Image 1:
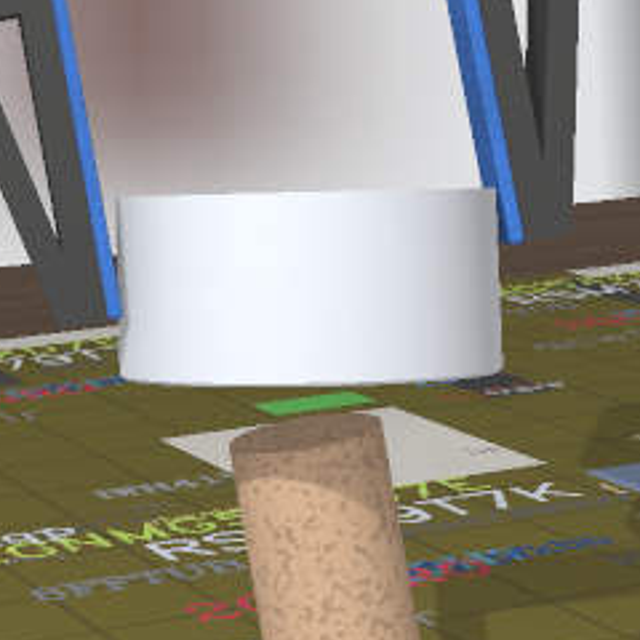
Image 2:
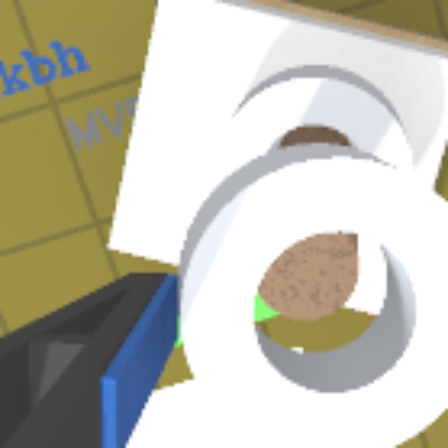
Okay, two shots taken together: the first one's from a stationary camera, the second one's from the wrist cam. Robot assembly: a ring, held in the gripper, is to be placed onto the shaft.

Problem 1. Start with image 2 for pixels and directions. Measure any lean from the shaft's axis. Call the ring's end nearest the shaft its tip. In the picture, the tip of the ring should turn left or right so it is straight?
right

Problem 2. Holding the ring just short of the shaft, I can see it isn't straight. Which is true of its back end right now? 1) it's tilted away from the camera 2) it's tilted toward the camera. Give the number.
2

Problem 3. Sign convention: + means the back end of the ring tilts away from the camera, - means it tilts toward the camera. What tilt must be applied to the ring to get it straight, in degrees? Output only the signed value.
+6
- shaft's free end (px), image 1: (305, 432)
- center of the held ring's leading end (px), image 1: (310, 373)
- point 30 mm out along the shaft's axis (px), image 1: (246, 97)
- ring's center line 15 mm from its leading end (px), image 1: (304, 202)
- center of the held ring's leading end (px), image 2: (314, 281)
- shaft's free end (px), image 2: (304, 269)
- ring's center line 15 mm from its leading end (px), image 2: (334, 311)
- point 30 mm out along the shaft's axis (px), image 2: (296, 359)
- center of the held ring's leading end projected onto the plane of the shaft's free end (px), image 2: (315, 268)
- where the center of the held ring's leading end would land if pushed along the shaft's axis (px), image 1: (319, 429)

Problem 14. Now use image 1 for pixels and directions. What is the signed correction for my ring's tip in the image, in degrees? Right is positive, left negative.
8°
